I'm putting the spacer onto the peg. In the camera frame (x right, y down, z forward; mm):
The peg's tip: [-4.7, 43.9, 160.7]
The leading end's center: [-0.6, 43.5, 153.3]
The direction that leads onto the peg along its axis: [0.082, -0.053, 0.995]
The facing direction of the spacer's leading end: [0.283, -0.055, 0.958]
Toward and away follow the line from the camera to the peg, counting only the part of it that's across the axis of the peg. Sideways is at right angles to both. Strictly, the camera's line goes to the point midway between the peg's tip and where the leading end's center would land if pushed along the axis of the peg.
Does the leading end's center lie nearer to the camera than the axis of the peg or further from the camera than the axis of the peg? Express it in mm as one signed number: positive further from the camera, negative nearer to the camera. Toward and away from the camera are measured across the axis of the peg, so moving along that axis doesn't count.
-2.1

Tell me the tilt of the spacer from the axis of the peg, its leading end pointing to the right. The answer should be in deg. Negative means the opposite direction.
11

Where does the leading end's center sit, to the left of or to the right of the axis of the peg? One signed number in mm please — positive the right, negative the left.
4.3

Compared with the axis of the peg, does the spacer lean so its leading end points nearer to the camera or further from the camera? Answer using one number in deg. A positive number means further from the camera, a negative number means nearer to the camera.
-4
